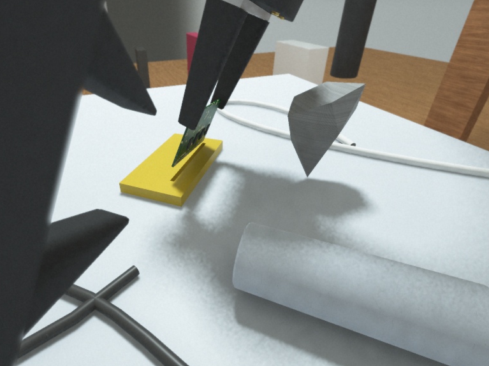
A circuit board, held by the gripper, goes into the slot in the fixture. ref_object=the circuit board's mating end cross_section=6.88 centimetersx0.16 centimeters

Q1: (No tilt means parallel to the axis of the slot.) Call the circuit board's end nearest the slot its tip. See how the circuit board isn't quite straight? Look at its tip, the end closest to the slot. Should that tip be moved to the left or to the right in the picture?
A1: Right
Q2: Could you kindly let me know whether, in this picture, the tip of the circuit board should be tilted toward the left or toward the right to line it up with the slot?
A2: The tip should be tilted toward the right.
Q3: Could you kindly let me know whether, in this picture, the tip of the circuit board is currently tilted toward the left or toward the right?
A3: The tip is tilted toward the left.
